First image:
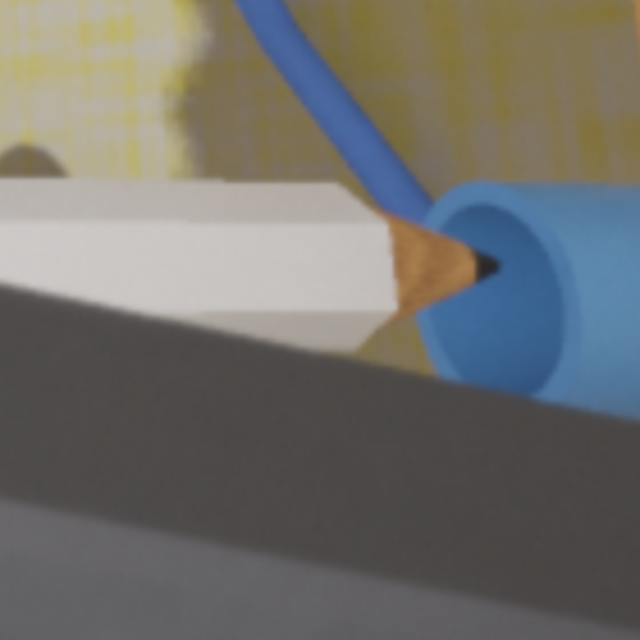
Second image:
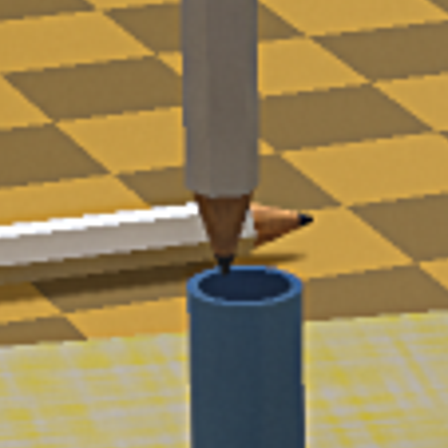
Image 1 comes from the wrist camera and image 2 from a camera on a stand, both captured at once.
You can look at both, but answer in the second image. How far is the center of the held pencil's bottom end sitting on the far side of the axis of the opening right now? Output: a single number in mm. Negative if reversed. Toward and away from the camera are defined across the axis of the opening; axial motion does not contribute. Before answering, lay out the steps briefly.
The second image: leading end at (224, 273), opening at (244, 285)
The first image: leading end at (495, 265), opening at (493, 301)
Let g be the gap along the axis, d the offset away from the second image's camera, and s the offset to the right in the second image
s ≈ -2.4 mm
In the second image it looks 1.5 mm out along the axis: 0.94 g + 0.35 d = 1.5
In the first image it looks -0.4 mm out along the axis: 0.73 g - 0.66 d + 0.16 s = -0.4
Solving: g = 1.1 mm, d = 1.3 mm
So: +1.3
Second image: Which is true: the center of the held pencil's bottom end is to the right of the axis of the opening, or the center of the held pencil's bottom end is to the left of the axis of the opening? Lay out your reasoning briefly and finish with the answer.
Leading end at (224, 273), opening at (244, 285)
Gap along the axis ≈ 1.1 mm
Pushed straight in, it lands at (225, 281)
Its miss has a component of 19.6 px to the left
Scale that way ≈ 8.0 px/mm
Offset = 19.6 / 8.0 = 2.4 mm
So: left
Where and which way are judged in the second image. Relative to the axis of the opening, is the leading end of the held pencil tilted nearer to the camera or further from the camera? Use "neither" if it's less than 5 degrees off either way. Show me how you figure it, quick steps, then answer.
If it were straight, the held pencil would be seen about 70° from end-on
It's seen about 70° from end-on
Its rear end leans 70 - 70 = 0°
So: neither
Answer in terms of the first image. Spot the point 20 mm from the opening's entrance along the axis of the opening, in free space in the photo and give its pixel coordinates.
(233, 303)
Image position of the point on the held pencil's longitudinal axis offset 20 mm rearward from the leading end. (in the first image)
(233, 265)
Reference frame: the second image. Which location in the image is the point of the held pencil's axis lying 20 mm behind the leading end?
(221, 121)
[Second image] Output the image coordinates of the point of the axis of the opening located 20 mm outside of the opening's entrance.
(241, 133)
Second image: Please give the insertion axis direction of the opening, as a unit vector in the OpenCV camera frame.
[-0.03, 0.90, 0.43]
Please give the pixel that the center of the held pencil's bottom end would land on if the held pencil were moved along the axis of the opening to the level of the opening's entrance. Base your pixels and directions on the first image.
(509, 265)
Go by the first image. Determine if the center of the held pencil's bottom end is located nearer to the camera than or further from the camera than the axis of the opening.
nearer
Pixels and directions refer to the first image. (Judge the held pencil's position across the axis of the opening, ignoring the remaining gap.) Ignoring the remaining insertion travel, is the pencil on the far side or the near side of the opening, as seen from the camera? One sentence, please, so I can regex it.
It is on the near side.
